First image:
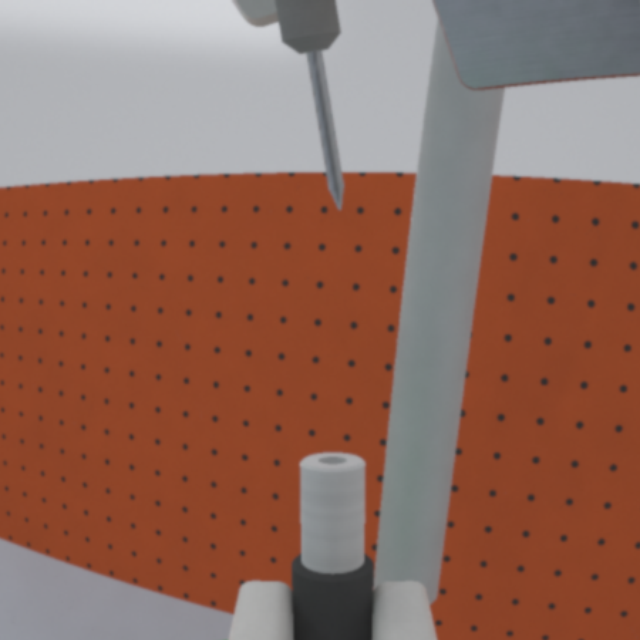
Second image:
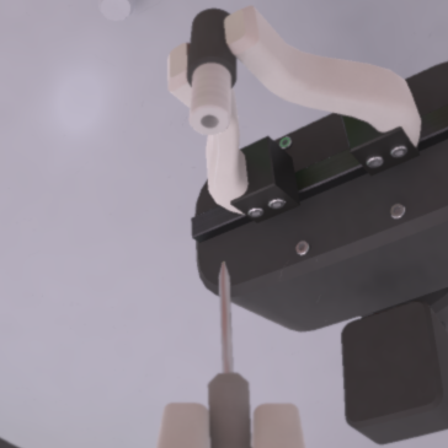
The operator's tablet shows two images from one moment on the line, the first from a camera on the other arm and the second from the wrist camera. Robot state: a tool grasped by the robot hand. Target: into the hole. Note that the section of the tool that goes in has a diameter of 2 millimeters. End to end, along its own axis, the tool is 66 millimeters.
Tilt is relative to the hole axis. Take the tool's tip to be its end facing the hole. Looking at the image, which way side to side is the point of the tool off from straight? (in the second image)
Left
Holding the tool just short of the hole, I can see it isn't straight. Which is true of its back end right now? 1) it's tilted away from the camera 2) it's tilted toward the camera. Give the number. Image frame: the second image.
1
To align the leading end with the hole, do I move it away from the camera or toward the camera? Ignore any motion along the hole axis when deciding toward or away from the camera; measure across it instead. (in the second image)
Toward
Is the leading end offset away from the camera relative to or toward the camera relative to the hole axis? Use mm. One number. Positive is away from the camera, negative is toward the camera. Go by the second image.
3.2
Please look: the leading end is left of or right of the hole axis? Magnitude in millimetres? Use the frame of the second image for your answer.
Right, 3.6 mm
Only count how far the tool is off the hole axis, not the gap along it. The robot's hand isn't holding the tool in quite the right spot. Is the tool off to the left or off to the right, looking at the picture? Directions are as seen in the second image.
It's off to the right.
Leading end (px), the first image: (339, 209)
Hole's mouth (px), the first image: (332, 460)
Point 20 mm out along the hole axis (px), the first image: (332, 315)
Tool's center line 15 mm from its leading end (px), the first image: (321, 93)
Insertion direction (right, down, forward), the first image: [0.00, 1.00, 0.09]
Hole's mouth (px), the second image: (209, 121)
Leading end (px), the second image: (223, 261)
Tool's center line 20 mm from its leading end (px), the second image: (227, 371)
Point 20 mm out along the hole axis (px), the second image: (206, 192)
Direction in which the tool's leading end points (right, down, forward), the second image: [-0.04, -0.94, 0.34]
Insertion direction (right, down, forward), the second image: [0.01, -0.77, 0.64]
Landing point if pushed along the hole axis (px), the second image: (225, 132)
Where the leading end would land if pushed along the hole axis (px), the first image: (339, 469)
